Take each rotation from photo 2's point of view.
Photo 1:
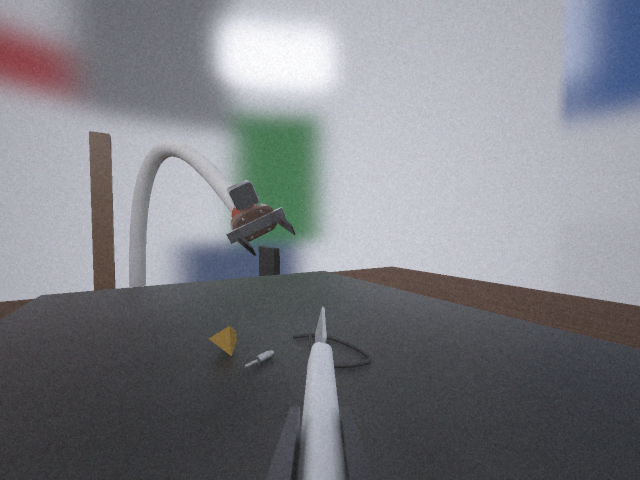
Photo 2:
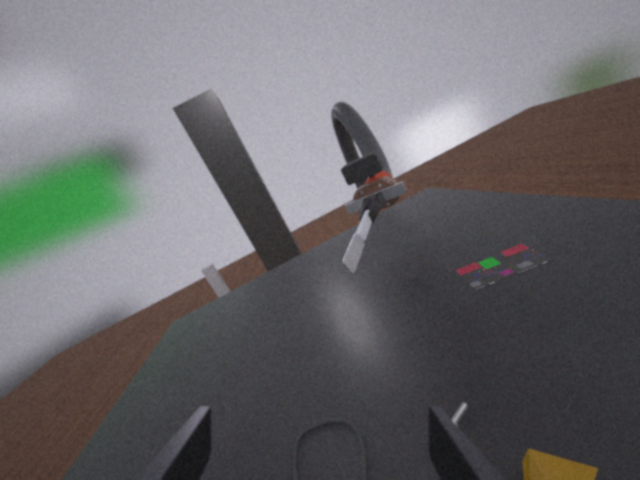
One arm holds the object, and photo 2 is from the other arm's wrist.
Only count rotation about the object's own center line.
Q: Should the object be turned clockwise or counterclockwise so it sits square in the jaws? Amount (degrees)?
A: 14.4° clockwise
